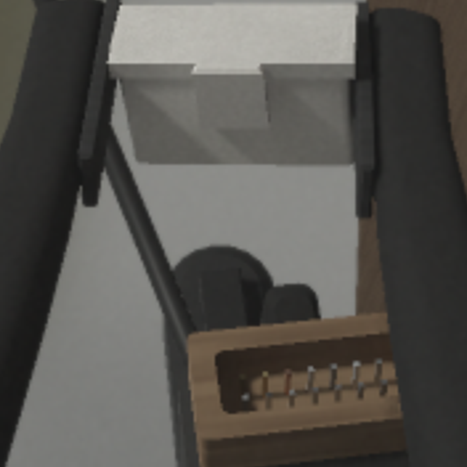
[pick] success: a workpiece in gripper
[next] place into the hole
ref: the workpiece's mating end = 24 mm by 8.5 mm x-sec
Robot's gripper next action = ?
Tilt the workpiece's back end 6° right, pivoting on its leading end. Roll it 14° counterclockwise, as seen from its back end. Shift the workpiece 8.8 mm right and 1.5 mm to the far side. Then guide it straight in.
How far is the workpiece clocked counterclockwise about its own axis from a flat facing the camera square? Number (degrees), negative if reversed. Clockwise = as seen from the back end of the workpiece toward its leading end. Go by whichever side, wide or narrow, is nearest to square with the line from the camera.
-11
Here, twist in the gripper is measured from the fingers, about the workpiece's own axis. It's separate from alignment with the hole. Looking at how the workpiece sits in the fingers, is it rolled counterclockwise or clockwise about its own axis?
Clockwise
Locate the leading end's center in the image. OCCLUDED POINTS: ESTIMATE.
(246, 137)
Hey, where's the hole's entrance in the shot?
(313, 372)
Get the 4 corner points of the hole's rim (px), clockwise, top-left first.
(213, 351), (399, 331), (416, 392), (222, 414)
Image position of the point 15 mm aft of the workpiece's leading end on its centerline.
(233, 37)
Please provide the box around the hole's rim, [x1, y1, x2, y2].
[213, 331, 416, 414]
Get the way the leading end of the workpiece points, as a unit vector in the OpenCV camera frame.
[0.12, 0.81, 0.57]
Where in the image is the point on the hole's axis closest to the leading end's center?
(326, 131)
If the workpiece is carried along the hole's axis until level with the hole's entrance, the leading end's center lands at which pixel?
(244, 378)
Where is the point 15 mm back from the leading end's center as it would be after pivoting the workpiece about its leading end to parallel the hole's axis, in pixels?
(247, 37)
